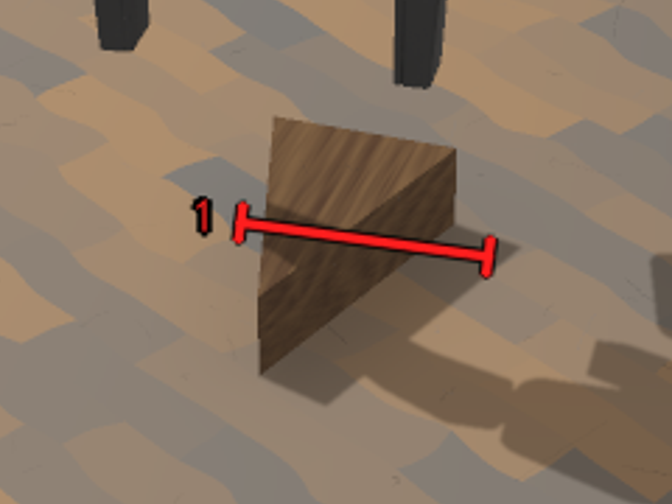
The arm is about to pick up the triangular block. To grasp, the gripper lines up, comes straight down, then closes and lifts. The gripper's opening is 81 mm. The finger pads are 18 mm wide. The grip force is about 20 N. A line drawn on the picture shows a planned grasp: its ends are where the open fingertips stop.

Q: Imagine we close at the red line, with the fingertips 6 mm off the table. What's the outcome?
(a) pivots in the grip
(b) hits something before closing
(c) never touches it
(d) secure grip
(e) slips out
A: d
